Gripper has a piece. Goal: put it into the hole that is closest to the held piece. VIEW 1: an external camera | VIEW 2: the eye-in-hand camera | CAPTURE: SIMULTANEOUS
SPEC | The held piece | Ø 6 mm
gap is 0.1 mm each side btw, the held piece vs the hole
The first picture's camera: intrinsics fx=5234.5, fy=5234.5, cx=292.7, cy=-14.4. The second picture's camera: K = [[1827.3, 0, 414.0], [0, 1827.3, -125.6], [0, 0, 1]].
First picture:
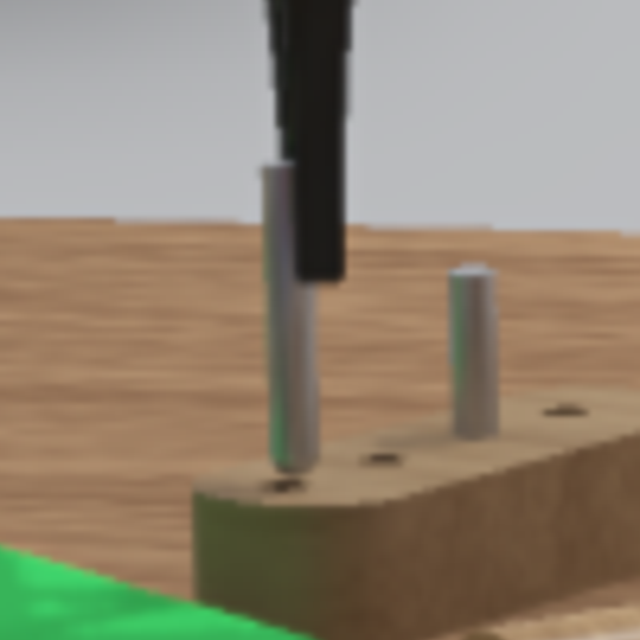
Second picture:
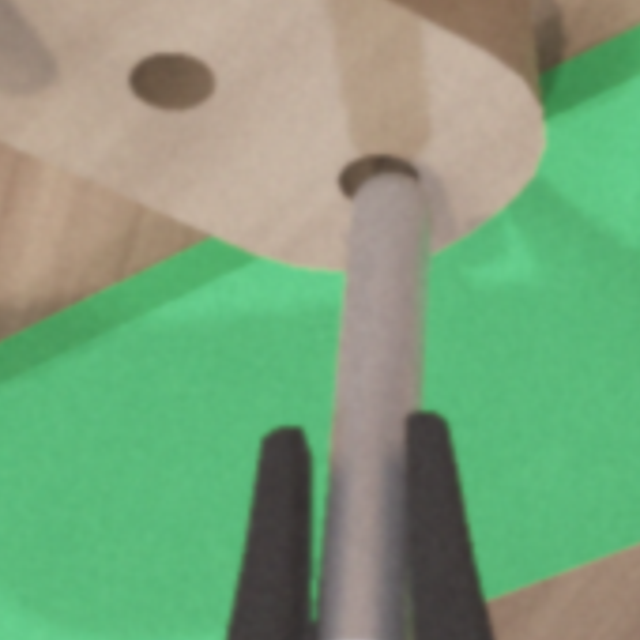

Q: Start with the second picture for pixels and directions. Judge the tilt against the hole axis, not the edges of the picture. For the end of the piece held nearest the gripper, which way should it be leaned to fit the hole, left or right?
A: right
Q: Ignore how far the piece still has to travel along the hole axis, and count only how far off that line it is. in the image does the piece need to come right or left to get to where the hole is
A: left
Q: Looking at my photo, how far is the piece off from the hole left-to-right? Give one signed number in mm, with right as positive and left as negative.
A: +1 mm
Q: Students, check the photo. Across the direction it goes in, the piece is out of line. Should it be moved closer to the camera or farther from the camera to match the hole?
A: Farther
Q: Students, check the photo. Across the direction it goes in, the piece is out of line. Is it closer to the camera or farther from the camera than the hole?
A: Closer
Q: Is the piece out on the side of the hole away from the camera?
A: No
